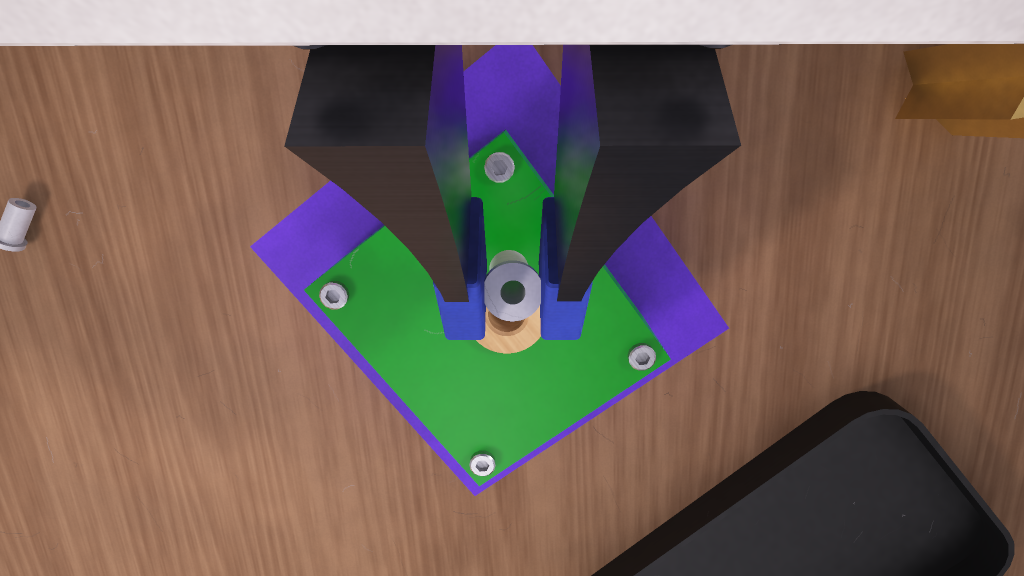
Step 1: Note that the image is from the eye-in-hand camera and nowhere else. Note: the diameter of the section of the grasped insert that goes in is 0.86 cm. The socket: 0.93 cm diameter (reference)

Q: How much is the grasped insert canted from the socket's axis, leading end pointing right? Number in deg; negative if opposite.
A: -3
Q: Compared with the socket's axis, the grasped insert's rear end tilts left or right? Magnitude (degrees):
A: 3° right
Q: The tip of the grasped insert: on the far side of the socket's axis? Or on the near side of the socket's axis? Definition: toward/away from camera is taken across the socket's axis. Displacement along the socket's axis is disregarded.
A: near side
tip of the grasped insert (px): [508, 269]
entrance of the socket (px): [506, 315]
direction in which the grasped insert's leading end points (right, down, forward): [-0.05, -0.28, 0.96]
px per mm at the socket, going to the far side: 3.9
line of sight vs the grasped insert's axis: 14°
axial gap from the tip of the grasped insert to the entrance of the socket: 11.8 mm
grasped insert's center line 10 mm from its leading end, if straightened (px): [508, 281]
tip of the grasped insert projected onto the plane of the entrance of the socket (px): [509, 256]
